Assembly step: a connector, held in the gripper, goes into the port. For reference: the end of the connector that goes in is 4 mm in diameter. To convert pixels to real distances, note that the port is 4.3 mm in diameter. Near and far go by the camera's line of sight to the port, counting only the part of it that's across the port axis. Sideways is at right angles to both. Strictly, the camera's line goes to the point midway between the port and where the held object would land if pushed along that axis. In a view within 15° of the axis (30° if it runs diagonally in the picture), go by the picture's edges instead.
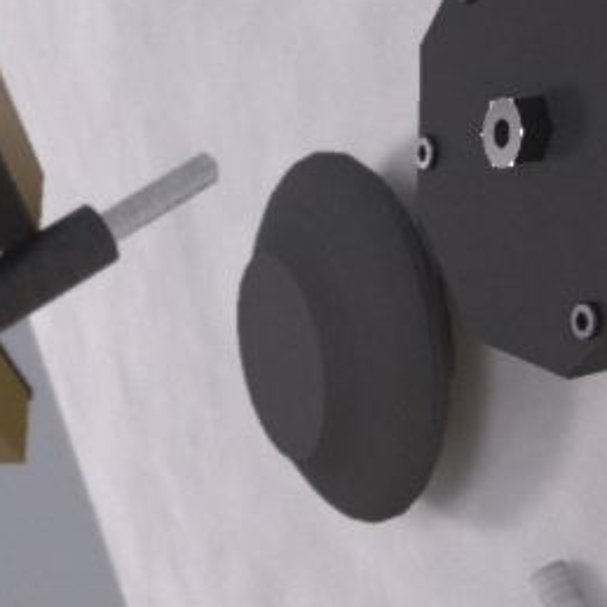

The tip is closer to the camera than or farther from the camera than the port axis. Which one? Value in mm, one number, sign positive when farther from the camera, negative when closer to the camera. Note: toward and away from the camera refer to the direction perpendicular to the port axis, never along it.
-7.6
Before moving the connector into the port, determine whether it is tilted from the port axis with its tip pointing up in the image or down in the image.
Up
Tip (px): (212, 165)
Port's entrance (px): (501, 133)
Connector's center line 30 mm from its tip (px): (21, 281)
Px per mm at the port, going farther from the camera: 3.9
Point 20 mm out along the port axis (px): (391, 146)
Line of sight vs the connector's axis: 65 degrees
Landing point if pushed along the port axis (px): (532, 127)
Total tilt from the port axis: 21 degrees
